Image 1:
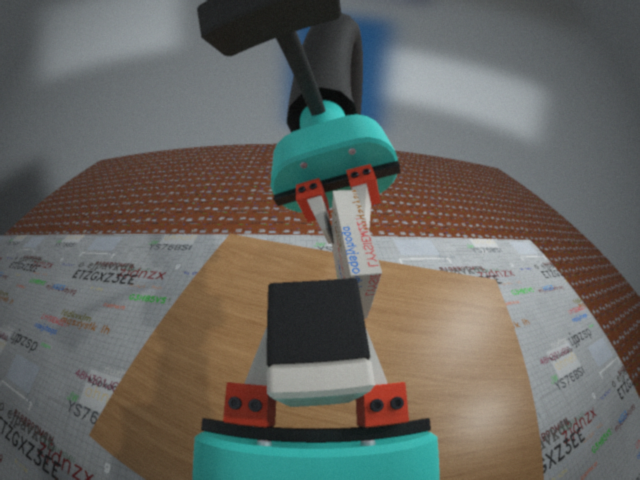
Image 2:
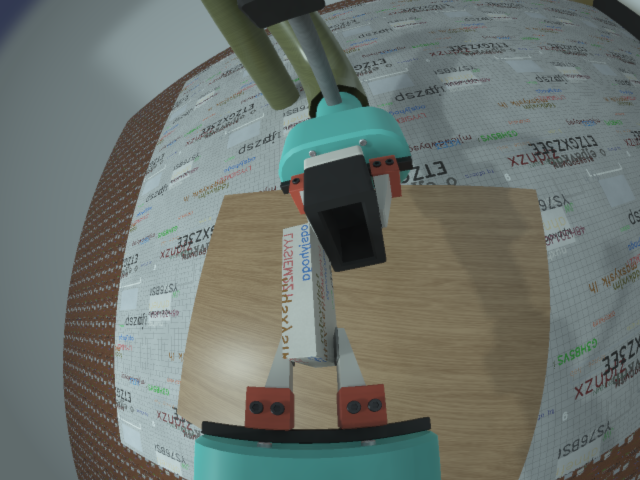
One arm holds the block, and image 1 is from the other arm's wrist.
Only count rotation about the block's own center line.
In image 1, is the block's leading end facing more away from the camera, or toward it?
Toward

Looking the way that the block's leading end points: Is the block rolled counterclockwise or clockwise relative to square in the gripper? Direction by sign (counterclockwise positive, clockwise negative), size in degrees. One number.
17

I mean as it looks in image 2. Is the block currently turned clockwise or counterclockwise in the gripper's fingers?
Counterclockwise
